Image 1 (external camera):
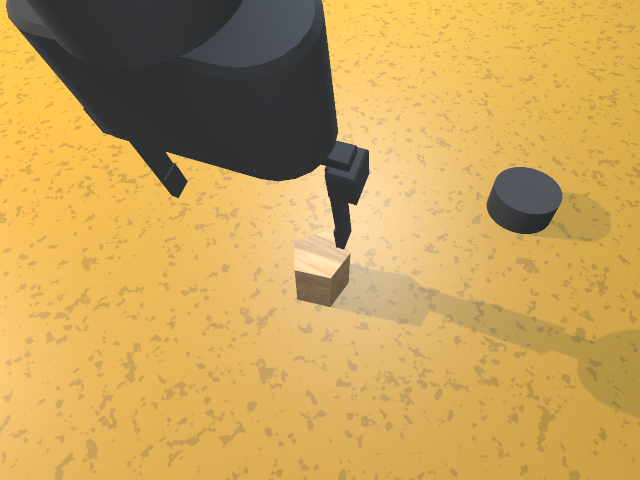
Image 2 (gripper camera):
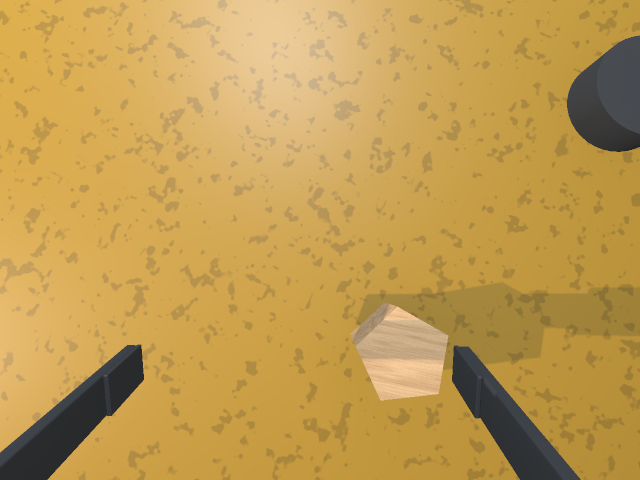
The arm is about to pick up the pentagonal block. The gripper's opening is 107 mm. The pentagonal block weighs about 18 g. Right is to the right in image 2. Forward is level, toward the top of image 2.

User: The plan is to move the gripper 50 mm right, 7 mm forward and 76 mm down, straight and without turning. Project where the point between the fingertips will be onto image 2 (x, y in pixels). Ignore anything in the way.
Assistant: (399, 319)

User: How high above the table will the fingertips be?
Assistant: -21 mm

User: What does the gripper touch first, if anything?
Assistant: The table

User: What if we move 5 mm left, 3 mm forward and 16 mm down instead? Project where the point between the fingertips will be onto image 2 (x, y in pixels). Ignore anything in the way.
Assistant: (287, 346)

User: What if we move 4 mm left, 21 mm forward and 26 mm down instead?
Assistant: (291, 298)

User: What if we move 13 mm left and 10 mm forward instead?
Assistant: (260, 331)

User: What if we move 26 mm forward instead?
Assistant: (297, 285)

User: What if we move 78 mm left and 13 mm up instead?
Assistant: (46, 370)

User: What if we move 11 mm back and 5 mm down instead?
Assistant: (297, 392)

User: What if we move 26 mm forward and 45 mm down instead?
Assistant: (304, 285)

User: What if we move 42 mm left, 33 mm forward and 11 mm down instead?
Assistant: (190, 268)
